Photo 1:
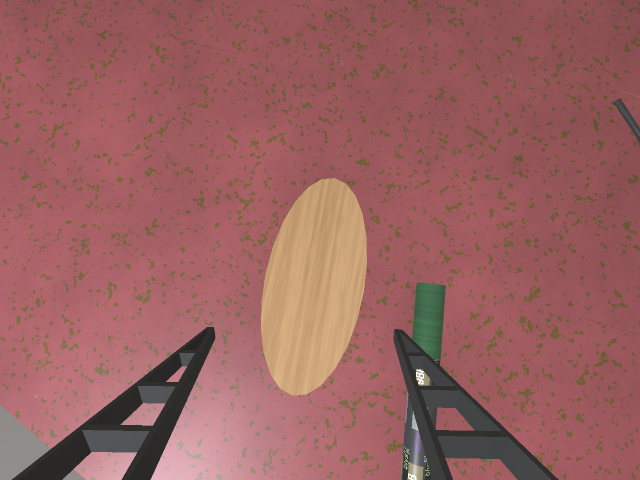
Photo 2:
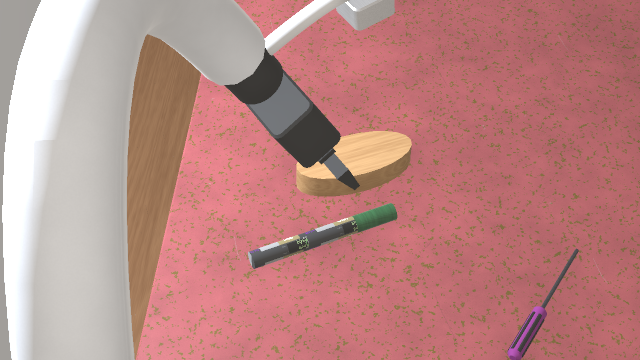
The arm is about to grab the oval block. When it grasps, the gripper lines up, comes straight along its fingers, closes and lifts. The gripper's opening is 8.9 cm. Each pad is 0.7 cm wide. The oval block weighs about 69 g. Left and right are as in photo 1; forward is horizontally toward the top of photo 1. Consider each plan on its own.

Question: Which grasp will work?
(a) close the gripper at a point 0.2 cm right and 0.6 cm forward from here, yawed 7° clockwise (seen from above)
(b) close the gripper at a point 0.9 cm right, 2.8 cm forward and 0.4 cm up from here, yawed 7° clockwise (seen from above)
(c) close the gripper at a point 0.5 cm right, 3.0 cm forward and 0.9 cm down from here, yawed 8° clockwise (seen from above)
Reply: (c)

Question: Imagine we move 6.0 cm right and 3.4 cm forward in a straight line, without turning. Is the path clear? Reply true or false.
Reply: true

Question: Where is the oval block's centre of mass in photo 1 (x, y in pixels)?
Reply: (315, 281)
